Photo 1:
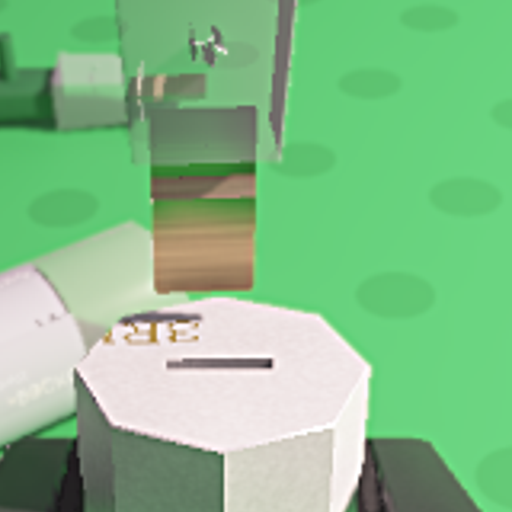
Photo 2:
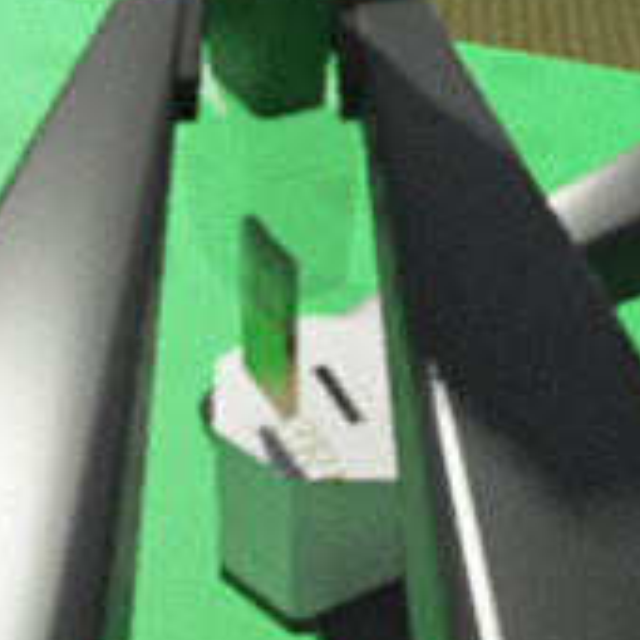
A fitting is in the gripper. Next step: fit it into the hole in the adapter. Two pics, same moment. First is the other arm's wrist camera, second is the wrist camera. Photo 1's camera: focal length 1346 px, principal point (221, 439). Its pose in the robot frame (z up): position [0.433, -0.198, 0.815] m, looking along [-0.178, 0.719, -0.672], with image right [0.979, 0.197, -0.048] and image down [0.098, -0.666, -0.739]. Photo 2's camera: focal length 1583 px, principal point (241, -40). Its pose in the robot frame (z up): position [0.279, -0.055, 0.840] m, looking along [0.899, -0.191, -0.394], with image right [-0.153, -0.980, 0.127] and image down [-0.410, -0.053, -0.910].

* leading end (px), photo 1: (203, 288)
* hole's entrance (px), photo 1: (220, 364)
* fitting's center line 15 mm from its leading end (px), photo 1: (202, 146)
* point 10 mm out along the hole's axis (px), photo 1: (220, 271)
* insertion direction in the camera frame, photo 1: [0.00, 0.82, 0.57]
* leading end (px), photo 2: (269, 393)
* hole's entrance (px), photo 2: (337, 393)
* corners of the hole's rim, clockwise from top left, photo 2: (309, 367), (326, 362), (367, 421), (349, 426)
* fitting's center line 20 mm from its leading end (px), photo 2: (267, 225)
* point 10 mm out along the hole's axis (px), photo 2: (338, 315)
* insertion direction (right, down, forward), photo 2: [0.02, 0.92, 0.40]
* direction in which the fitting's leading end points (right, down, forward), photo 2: [0.01, 0.92, 0.40]
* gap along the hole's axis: 3.8 mm
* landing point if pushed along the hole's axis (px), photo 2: (269, 423)
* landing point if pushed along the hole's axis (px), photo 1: (203, 321)
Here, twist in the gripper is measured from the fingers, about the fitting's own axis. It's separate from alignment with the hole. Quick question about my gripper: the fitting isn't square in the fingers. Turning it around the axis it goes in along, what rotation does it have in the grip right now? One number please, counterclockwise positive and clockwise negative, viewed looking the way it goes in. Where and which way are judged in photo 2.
26°
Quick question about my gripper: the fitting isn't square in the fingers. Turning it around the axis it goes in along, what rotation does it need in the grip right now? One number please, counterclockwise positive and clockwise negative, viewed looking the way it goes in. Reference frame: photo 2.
-26°
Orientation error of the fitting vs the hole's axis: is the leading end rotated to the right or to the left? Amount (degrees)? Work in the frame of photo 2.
0°
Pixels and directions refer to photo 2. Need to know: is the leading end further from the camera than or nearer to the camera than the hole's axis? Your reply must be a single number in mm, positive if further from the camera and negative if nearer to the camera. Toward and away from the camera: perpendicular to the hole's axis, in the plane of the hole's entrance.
-4.7
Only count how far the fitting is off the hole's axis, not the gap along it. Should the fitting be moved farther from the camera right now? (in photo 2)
Yes
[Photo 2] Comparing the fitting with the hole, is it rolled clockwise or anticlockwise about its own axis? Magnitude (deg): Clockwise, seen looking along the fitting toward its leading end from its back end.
4° anticlockwise
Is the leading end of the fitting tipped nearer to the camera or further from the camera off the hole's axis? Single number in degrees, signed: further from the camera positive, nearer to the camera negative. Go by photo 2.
0
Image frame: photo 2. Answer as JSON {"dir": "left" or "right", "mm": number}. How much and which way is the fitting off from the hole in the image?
{"dir": "left", "mm": 7.1}
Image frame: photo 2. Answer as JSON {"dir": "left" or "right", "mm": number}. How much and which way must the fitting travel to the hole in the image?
{"dir": "right", "mm": 7.1}
